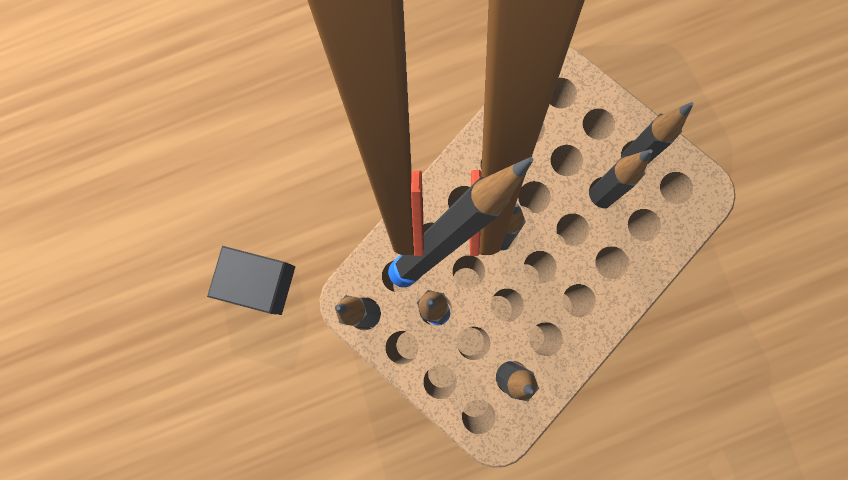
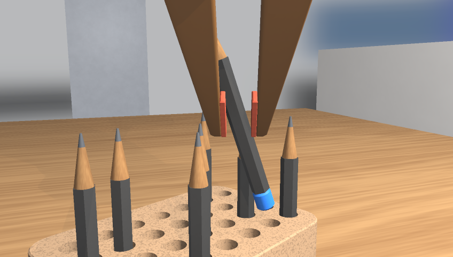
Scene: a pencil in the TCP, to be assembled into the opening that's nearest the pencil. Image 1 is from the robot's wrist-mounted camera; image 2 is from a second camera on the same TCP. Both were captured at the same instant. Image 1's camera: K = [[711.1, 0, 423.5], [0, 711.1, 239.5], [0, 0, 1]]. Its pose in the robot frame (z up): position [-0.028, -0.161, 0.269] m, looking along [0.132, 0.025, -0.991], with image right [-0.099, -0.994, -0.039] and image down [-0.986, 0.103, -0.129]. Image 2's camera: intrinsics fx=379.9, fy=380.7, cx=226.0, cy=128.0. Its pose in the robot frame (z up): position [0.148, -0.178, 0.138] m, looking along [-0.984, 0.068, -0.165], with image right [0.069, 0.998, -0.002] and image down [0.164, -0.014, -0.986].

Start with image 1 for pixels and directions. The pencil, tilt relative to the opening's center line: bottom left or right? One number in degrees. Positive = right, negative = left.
-18

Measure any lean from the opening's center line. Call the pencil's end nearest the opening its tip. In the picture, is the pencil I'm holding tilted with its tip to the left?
Yes

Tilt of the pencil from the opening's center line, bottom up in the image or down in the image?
Down

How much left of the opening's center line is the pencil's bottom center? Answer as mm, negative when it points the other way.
-1.7
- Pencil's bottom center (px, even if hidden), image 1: (402, 273)
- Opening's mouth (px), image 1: (398, 276)
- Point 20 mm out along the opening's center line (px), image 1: (392, 269)
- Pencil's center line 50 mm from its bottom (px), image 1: (458, 223)
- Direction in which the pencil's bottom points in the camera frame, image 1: [-0.26, 0.25, 0.93]
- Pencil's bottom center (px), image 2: (266, 206)
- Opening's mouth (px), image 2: (269, 222)
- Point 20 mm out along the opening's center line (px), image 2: (270, 179)
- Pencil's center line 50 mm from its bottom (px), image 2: (232, 102)
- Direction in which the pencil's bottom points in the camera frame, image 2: [0.31, 0.91, 0.28]
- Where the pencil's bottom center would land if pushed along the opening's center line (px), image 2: (266, 222)
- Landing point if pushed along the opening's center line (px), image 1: (404, 275)

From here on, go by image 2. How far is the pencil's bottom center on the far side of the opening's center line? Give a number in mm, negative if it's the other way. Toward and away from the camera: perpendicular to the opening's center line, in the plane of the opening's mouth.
-0.2

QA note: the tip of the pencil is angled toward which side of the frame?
Right

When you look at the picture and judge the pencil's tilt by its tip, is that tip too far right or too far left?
The tip is too far right.
